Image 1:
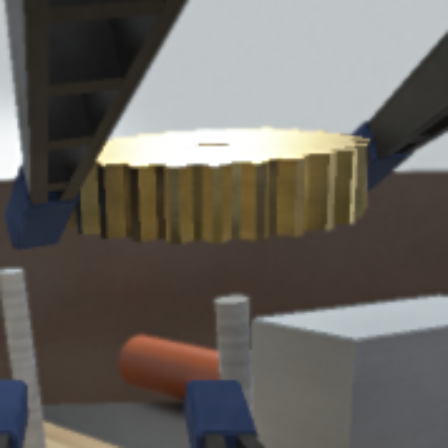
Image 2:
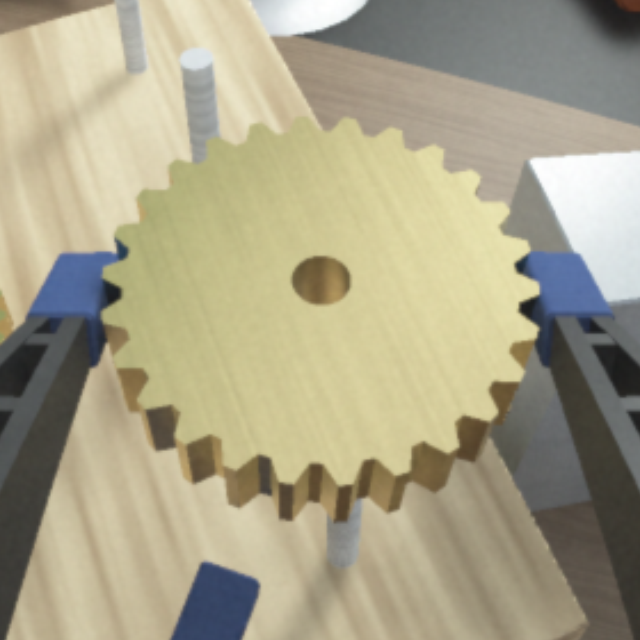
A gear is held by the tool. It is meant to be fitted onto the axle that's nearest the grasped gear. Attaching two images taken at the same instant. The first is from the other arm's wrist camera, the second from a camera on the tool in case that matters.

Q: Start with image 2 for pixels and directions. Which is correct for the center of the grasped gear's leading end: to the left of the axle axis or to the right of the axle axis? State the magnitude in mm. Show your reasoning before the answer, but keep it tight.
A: Leading end at (318, 329), axle at (350, 381)
Gap along the axis ≈ 16.3 mm
Pushed straight on, it lands at (318, 397)
Its miss has a component of 31.0 px to the left
Scale that way ≈ 7.29 px/mm
Offset = 31.0 / 7.29 = 4.3 mm
Answer: Left, 4.3 mm

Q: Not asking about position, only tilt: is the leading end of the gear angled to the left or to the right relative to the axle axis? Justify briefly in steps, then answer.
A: Leading end at (318, 329)
10 mm back along its center line: (321, 285)
If it were straight, that would be at (318, 280)
The difference has a component of 2.8 px to the right
At about 8.6 px/mm, that's 2.8 / 8.6 = 0.3 mm
Its back end leans asin(0.3 / 10) = 2° that way, so its leading end points to the left
Answer: Left

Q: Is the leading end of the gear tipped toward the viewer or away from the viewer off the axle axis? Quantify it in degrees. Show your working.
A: If it were straight, the gear would be seen about 35° from end-on
It's seen about 31° from end-on
Its back end leans 35 - 31 = 4° toward the viewer, so its leading end points away from the viewer
Answer: Away, 4 degrees

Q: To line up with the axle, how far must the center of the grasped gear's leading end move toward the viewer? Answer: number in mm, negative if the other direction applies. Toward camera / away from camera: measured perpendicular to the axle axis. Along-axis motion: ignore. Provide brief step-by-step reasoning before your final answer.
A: Image 2: leading end at (318, 329), axle at (350, 381)
Image 1: leading end at (210, 212), axle at (231, 299)
Let g be the gap along the axis, d the offset away from image 2's camera, and s the offset to the right in image 2
s ≈ -4.3 mm
In image 2 it looks 6.2 mm out along the axis: 0.53 g + 0.85 d + 0.02 s = 6.2
In image 1 it looks 15.0 mm out along the axis: 0.98 g + 0.2 d + 0.09 s = 15.0
Solving: g = 16.3 mm, d = -2.7 mm
Answer: -2.7
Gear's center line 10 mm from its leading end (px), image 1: (209, 151)
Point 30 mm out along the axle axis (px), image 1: (221, 126)
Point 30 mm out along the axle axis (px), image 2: (356, 242)
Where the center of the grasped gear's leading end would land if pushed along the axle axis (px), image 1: (216, 306)
